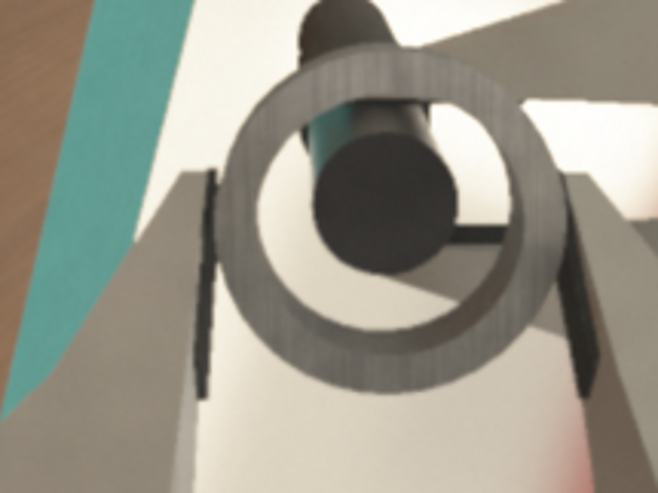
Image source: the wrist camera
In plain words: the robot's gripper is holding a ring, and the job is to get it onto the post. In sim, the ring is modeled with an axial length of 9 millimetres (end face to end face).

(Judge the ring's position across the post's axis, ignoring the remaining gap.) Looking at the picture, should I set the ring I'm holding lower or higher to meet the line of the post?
lower
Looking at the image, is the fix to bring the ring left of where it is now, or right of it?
The fix is to bring it right.
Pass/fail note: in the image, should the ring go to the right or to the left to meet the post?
To the right
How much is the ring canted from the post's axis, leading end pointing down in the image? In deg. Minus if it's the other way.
3
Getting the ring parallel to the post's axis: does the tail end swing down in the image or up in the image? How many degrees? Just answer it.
down, 3°
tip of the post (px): [385, 205]
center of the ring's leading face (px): [384, 208]
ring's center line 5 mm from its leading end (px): [388, 218]
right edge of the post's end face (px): [459, 204]
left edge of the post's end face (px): [311, 205]
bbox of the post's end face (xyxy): [311, 132, 459, 275]
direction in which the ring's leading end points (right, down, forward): [-0.05, -0.20, 0.98]
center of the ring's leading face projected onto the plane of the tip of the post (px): [374, 167]
